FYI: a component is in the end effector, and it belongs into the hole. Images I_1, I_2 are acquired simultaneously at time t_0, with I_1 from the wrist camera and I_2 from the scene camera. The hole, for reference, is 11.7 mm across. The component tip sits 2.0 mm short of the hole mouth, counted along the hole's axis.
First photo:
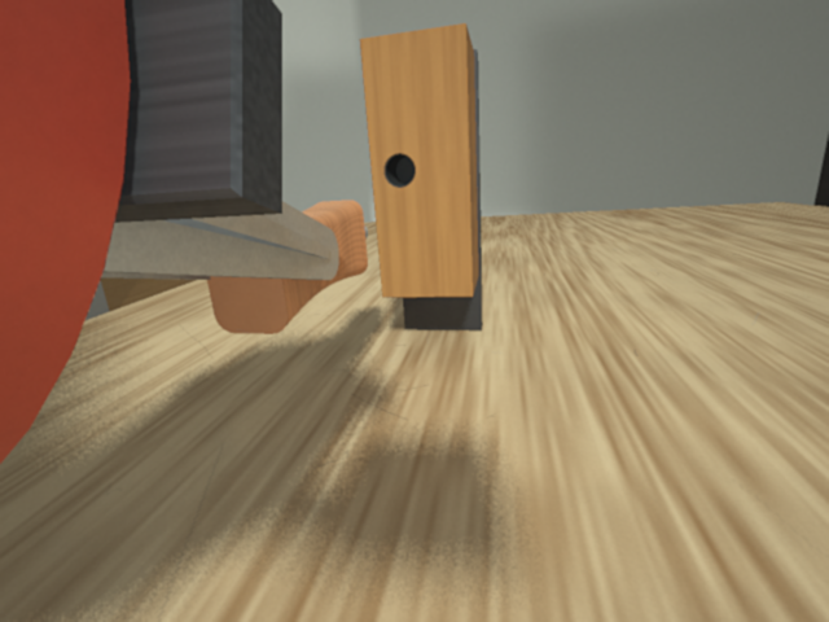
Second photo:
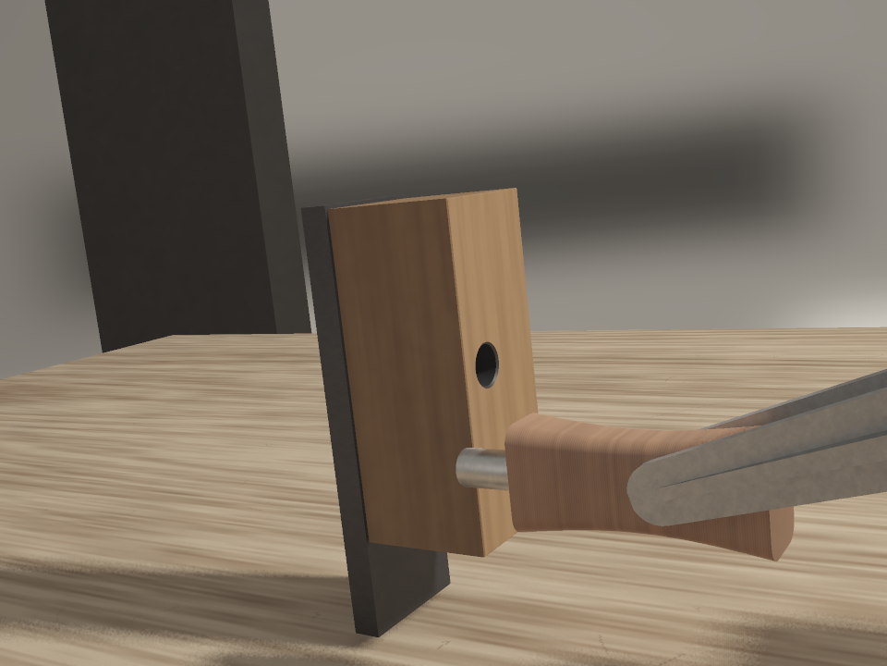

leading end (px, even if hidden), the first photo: [356, 232]
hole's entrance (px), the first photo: [399, 170]
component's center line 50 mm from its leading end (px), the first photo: [301, 254]
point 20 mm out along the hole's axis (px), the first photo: [386, 170]
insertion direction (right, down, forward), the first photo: [0.21, -0.30, 0.93]
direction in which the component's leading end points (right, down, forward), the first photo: [0.21, -0.30, 0.93]
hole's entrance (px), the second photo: [487, 365]
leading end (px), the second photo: [465, 467]
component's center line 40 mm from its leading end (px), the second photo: [608, 478]
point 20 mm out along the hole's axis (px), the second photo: [552, 366]
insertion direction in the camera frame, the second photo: [-0.84, 0.01, 0.54]
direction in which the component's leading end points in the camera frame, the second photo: [-0.84, 0.01, 0.54]
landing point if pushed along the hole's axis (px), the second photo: [459, 466]
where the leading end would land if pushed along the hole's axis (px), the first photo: [357, 231]
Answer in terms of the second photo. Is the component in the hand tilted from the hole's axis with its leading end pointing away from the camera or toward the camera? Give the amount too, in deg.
0°
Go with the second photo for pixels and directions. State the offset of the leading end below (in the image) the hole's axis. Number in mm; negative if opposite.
27.4
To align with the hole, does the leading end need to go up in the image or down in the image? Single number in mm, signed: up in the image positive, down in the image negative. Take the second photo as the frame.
27.4
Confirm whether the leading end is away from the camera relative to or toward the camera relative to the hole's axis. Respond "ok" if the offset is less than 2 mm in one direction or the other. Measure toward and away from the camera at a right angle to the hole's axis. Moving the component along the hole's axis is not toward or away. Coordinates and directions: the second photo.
toward
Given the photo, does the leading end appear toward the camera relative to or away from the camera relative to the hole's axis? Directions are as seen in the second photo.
toward
